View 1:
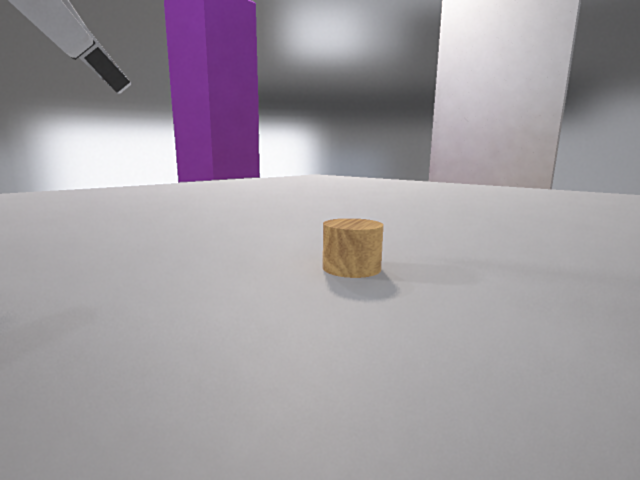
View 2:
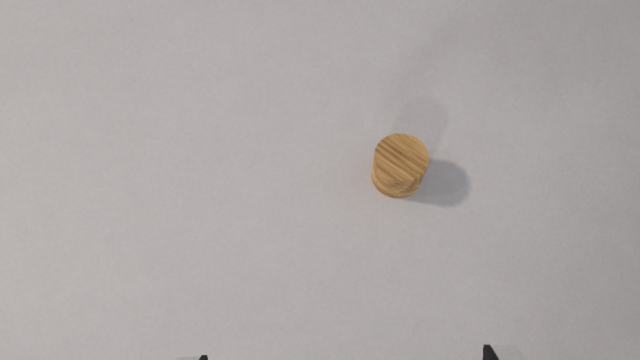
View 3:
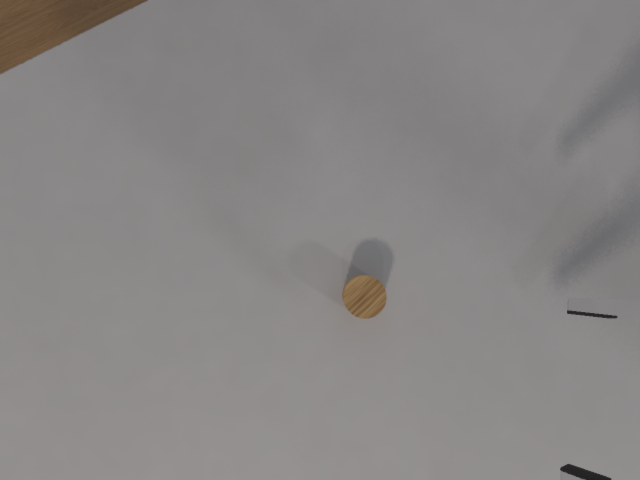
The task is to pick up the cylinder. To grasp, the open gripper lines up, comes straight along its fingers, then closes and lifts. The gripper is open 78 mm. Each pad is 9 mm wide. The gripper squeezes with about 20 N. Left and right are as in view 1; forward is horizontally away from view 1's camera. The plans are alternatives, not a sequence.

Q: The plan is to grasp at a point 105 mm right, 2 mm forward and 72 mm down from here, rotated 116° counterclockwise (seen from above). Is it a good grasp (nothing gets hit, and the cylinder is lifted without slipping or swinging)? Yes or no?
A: Yes

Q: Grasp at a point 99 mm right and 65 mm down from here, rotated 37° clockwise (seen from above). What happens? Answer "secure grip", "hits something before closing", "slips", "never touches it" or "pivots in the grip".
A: slips

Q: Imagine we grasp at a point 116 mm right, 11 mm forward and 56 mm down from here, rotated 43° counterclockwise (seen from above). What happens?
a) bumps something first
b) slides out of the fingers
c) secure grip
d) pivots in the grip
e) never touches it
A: e

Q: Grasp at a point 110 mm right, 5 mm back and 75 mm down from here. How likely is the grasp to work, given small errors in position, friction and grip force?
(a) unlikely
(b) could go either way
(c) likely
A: c

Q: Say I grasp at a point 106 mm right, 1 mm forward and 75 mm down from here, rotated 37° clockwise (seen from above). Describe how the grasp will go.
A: It's held firmly, and lifts cleanly.

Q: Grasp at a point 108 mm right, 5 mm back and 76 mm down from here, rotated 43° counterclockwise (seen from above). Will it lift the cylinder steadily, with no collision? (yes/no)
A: yes

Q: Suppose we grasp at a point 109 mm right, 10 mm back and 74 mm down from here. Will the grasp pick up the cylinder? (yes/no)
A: yes

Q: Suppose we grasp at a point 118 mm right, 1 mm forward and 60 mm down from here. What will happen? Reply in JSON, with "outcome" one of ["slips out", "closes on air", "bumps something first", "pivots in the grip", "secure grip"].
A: {"outcome": "closes on air"}

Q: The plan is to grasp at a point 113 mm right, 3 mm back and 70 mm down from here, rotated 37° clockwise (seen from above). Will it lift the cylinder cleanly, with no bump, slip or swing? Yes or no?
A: Yes
